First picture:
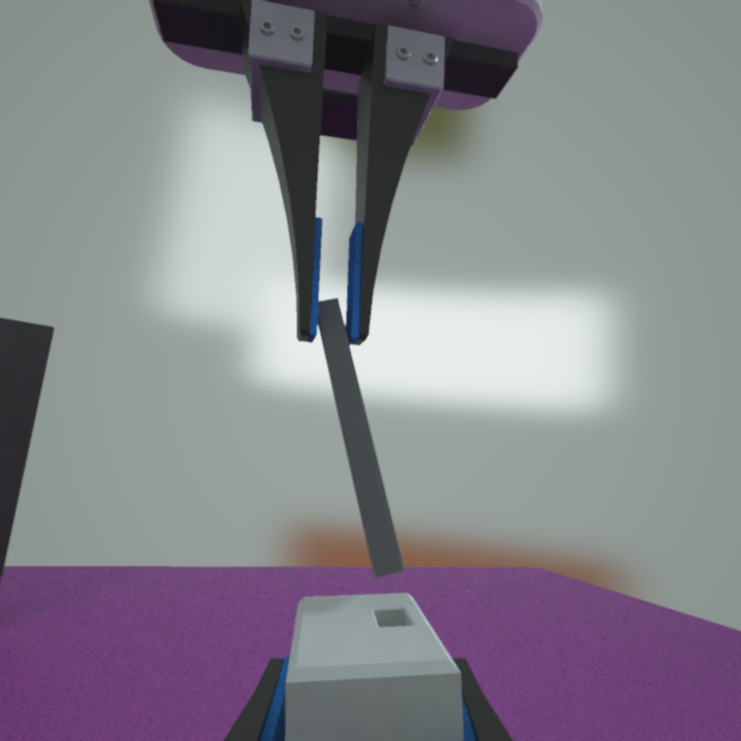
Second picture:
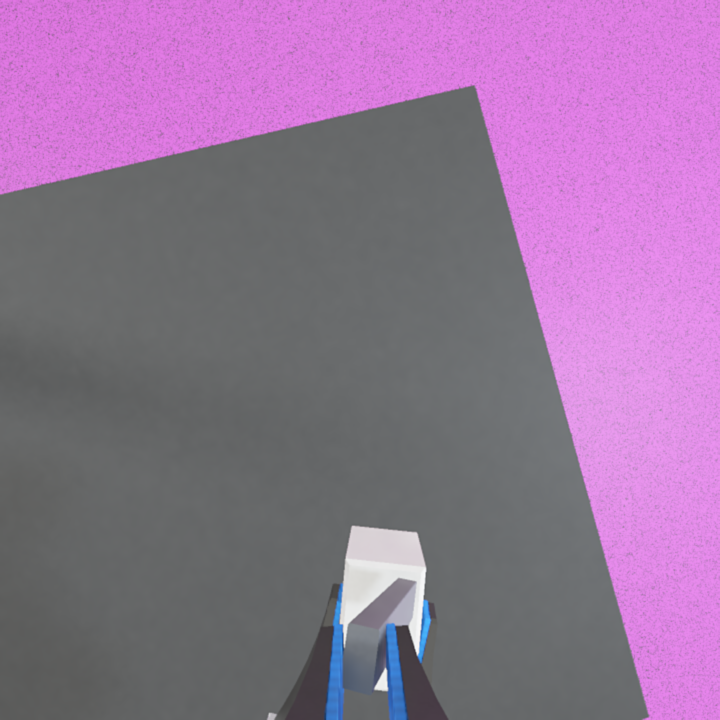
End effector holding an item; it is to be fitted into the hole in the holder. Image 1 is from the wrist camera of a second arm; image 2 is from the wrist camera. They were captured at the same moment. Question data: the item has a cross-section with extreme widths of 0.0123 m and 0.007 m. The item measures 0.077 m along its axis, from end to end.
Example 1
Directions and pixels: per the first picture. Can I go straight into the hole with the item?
Not yet. Swing the item's rear end 13° right and 12° closer to the camera, pivoting on its leading end. Shift the item 0.001 m right and 0.012 m closer to the camera. Then push it straight in.
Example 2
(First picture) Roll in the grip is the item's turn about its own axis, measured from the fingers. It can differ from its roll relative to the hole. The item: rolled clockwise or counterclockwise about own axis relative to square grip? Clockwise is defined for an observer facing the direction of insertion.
Clockwise
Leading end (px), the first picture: (388, 574)
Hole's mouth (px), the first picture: (392, 616)
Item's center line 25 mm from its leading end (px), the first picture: (366, 476)
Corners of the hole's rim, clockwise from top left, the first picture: (372, 608), (403, 607), (413, 624), (378, 626)
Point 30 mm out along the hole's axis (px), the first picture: (389, 479)
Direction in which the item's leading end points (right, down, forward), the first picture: [0.23, 0.91, -0.35]
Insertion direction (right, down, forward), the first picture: [0.01, 0.99, -0.15]
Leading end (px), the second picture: (405, 597)
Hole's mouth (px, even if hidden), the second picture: (398, 621)
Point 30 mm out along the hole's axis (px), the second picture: (402, 669)
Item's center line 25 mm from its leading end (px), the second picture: (395, 611)
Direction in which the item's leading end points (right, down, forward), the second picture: [0.22, 0.28, 0.94]
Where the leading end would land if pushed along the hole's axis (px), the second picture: (404, 590)
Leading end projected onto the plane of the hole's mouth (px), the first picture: (389, 601)
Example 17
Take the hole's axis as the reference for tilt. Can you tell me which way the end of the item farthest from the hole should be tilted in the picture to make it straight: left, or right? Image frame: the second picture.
Right
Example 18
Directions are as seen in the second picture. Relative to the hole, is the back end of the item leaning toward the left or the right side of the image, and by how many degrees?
Toward the left side, 9 degrees
